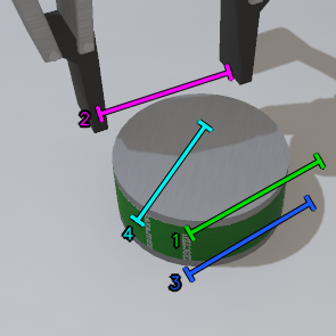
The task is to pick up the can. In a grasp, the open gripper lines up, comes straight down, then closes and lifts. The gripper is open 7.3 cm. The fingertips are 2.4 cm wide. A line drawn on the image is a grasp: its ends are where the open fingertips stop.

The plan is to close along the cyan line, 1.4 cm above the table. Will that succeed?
No
